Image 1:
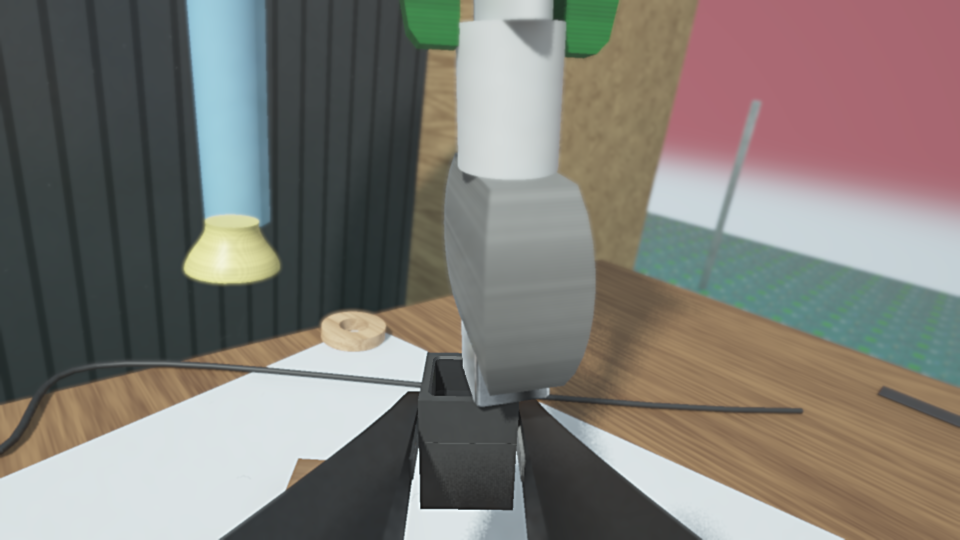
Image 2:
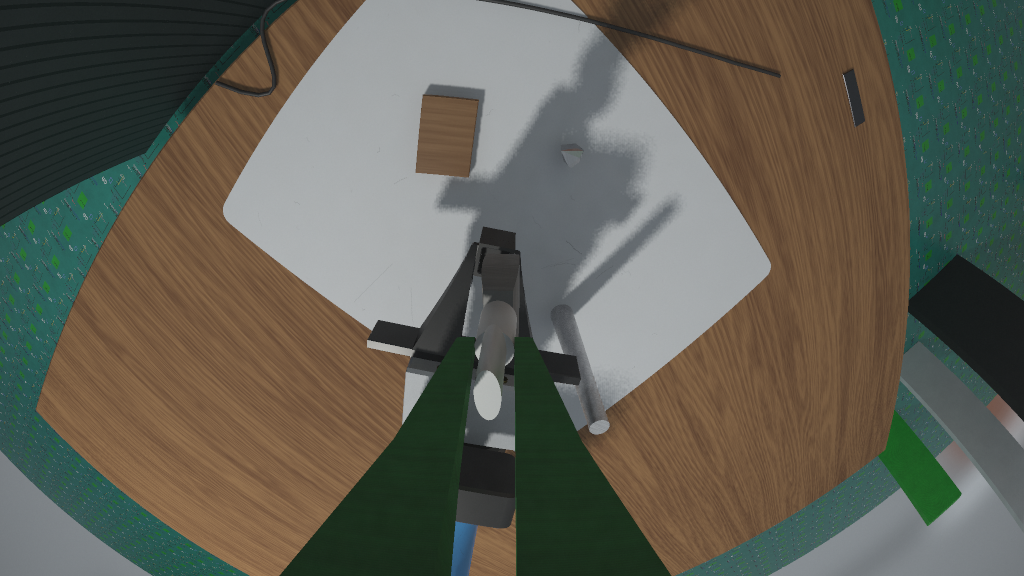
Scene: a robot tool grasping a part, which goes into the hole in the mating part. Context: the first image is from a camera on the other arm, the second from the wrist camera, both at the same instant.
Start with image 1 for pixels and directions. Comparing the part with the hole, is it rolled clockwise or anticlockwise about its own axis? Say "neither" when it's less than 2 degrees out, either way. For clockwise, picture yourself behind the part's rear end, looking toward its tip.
Anticlockwise
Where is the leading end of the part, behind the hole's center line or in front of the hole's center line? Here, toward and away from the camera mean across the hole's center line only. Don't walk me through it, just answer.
In front
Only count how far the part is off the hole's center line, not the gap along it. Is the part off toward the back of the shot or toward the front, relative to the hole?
Toward the front
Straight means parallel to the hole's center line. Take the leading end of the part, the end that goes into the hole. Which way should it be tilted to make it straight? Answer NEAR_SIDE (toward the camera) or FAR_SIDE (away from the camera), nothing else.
NEAR_SIDE
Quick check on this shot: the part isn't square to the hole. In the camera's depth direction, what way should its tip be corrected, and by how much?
Toward the camera, 4°
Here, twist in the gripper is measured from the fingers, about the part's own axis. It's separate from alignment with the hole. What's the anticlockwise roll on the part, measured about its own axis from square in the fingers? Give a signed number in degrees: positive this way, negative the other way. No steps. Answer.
0
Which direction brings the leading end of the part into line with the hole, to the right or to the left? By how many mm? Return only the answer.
6.6 mm left
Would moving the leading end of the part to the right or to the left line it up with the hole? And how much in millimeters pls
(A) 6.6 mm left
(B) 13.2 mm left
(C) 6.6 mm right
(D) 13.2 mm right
A
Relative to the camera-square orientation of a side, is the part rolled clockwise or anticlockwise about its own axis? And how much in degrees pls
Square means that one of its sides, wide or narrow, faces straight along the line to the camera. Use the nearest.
15 degrees anticlockwise
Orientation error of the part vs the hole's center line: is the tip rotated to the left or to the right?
Right
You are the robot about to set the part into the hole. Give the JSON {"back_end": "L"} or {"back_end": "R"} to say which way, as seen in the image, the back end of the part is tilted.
{"back_end": "L"}
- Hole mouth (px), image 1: (469, 375)
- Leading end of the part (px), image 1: (504, 380)
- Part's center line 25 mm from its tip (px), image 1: (506, 254)
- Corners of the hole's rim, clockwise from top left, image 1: (435, 356), (503, 358), (507, 395), (430, 394)
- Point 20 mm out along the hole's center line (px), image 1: (471, 276)
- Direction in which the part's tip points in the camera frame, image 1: [0.01, 0.92, 0.39]
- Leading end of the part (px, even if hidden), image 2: (505, 272)
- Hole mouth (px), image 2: (493, 262)
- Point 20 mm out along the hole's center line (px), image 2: (491, 281)
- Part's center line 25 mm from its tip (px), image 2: (501, 300)
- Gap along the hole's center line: 1.0 mm
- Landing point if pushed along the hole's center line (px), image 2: (505, 271)
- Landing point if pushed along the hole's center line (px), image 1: (503, 385)
